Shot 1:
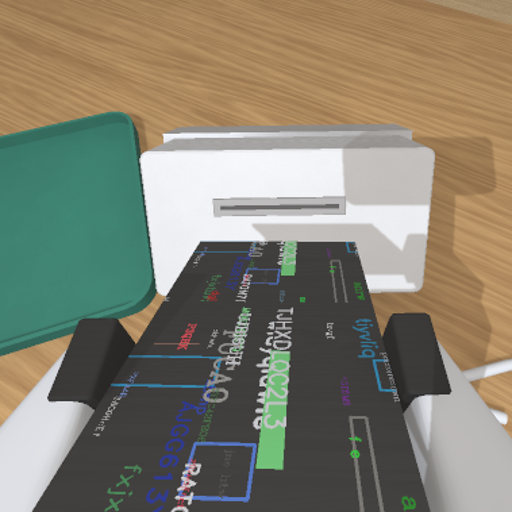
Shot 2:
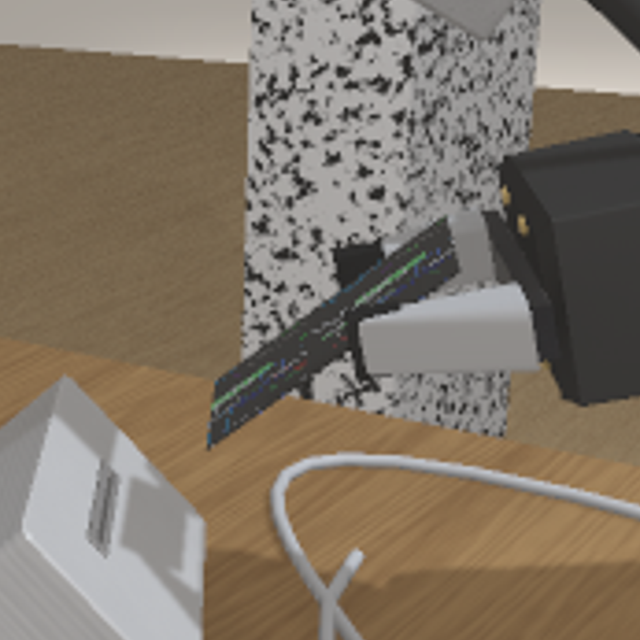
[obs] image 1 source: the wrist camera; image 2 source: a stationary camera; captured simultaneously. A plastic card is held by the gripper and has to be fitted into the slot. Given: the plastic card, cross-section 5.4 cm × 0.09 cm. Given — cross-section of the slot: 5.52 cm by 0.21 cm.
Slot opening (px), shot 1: (279, 207)
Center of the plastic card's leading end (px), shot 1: (277, 242)
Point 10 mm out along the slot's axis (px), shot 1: (279, 214)
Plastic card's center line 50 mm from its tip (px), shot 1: (259, 342)
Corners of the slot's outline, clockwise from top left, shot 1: (220, 205), (338, 204), (338, 208), (220, 210)
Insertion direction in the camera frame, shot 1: [-0.01, -0.28, 0.96]
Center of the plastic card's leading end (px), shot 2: (211, 414)
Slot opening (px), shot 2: (106, 504)
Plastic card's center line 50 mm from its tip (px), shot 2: (347, 316)
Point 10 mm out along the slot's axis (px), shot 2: (130, 485)
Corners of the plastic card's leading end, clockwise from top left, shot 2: (214, 382), (216, 384), (207, 448), (205, 446)
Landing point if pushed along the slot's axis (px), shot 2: (102, 500)
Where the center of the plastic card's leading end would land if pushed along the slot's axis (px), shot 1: (280, 203)
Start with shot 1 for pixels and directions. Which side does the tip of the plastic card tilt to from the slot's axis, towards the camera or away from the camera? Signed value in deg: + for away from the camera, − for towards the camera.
-2.4
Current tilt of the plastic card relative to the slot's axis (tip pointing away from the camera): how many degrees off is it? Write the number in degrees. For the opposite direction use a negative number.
-2.4
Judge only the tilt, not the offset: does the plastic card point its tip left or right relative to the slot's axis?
Right
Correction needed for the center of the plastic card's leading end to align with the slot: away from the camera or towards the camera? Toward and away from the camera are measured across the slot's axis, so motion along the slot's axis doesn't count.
Away
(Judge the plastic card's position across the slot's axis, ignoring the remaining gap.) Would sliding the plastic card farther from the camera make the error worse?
No
